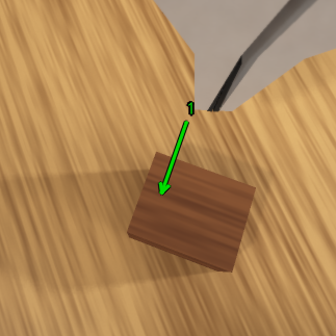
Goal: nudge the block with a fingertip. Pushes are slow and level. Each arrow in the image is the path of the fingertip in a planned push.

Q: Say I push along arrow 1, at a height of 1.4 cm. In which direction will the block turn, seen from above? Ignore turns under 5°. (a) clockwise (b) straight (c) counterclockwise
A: c
